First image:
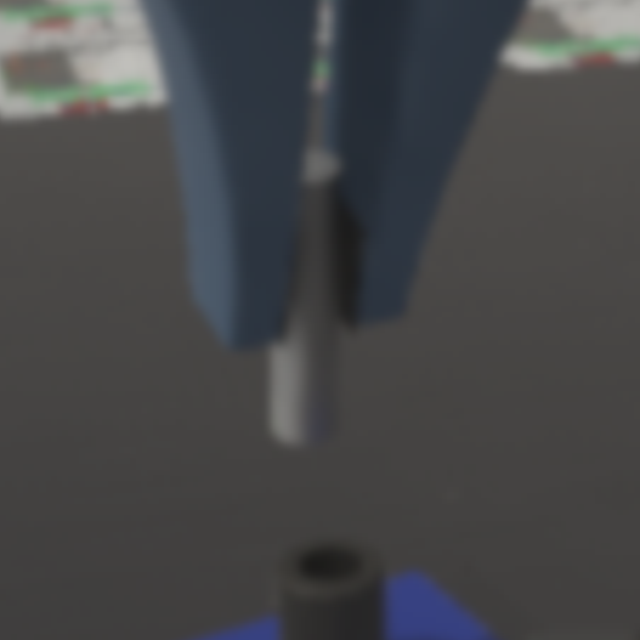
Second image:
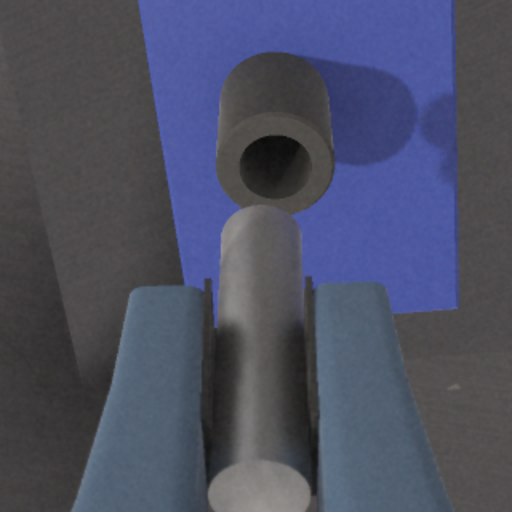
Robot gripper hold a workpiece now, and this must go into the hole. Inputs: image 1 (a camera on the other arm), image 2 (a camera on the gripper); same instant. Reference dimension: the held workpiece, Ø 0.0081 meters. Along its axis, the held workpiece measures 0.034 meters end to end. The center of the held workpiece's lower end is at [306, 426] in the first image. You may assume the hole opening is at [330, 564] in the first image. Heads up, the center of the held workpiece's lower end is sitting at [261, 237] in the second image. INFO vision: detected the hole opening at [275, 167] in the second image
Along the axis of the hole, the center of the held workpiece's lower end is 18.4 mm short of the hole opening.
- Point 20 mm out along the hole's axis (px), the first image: [325, 419]
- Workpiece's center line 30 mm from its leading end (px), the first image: [303, 199]
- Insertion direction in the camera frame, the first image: [0.00, 0.87, 0.49]
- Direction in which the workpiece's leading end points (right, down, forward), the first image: [-0.03, 0.84, 0.55]
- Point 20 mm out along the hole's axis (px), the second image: [277, 263]
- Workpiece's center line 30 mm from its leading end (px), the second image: [259, 456]
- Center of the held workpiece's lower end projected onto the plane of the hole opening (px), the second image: [261, 151]
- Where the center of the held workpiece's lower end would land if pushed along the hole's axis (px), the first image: [311, 559]
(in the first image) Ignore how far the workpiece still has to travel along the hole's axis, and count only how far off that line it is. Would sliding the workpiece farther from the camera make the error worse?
Yes
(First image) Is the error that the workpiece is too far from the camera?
Yes
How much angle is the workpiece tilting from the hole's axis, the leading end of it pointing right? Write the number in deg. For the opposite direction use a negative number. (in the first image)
-1
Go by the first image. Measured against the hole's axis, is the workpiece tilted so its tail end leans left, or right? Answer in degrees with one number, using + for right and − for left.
1
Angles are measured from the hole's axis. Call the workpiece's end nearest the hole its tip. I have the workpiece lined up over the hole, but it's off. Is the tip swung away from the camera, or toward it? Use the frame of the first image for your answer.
Away from the camera.
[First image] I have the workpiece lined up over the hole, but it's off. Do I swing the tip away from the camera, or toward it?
Toward the camera.
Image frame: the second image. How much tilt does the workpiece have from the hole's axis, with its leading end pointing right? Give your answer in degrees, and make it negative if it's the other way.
0
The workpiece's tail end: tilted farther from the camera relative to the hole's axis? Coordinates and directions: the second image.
Yes
